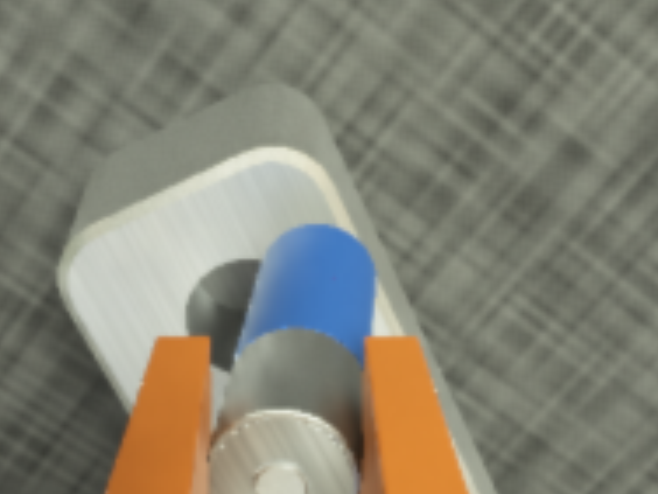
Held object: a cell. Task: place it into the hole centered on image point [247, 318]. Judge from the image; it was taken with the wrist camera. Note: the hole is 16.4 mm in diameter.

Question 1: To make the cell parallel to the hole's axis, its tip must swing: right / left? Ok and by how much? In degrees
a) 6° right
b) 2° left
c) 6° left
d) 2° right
c
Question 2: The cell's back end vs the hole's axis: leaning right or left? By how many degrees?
left, 6°
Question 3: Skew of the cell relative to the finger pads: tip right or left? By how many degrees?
right, 5°
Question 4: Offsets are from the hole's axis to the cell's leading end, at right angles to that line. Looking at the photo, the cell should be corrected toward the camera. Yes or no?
No
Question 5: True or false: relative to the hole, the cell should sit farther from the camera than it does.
True
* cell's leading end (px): (317, 278)
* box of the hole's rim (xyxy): [185, 259, 310, 375]
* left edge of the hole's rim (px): (185, 321)
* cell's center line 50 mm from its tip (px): (281, 482)
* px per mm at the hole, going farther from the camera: 7.1
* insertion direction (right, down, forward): [-0.02, -0.47, 0.88]
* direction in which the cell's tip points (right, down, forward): [0.08, -0.48, 0.87]
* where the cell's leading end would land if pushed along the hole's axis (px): (315, 254)
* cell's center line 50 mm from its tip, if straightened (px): (338, 480)
